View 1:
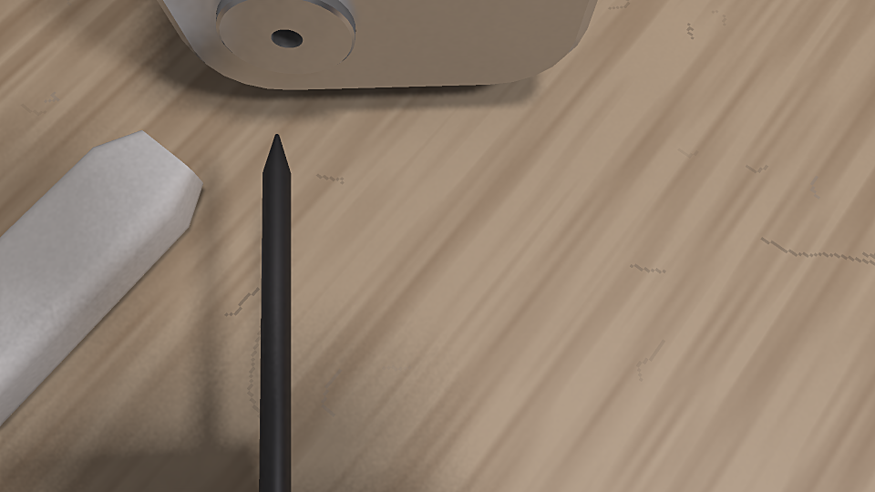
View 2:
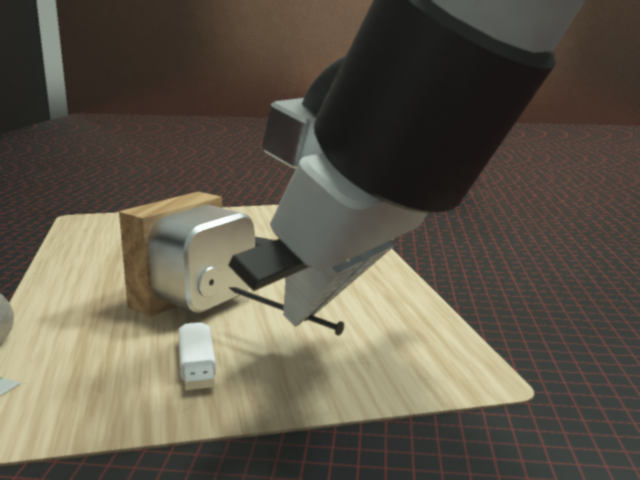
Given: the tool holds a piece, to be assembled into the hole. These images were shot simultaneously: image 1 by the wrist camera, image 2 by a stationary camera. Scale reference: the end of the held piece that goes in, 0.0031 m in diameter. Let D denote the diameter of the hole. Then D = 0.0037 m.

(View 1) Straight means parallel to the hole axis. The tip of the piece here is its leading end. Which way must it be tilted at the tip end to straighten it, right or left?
right
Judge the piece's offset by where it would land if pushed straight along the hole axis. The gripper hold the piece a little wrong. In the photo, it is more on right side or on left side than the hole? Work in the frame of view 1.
Left side
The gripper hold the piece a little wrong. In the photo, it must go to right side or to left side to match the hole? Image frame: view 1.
Right side
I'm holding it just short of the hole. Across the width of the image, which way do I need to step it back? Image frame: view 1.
To the right.
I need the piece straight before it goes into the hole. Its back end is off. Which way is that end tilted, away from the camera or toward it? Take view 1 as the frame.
Away from the camera.
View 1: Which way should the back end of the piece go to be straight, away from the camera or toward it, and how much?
Toward the camera, 2 degrees.
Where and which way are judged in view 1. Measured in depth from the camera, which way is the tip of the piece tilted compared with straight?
Toward the camera
